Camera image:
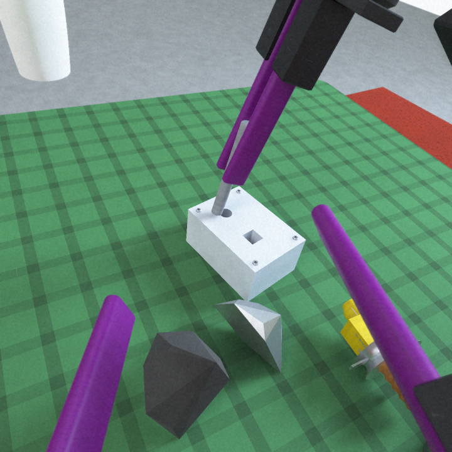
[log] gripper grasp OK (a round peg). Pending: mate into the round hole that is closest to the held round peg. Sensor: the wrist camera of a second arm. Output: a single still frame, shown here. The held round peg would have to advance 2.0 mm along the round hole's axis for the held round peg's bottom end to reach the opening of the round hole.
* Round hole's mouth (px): (225, 213)
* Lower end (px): (216, 212)
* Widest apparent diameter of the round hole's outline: 13 px
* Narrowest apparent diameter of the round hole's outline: 9 px
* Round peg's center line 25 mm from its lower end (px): (225, 186)
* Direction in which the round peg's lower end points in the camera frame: [-0.28, 0.70, 0.65]
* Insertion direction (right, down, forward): [-0.12, 0.71, 0.70]
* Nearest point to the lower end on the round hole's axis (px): (226, 211)
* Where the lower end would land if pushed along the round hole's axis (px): (216, 214)
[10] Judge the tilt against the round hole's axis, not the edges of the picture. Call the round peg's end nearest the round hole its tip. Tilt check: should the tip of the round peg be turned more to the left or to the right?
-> right
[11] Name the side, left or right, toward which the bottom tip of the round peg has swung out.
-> left
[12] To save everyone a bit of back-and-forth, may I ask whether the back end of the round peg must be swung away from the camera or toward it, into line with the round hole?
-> Toward
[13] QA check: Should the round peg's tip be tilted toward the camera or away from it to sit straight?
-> The tip should be tilted 2° away from the camera.
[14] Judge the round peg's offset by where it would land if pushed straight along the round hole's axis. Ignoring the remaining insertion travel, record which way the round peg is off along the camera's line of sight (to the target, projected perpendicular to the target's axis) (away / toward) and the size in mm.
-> Toward, 3 mm
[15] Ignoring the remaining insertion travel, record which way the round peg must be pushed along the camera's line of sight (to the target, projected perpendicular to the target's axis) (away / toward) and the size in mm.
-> Away, 3 mm
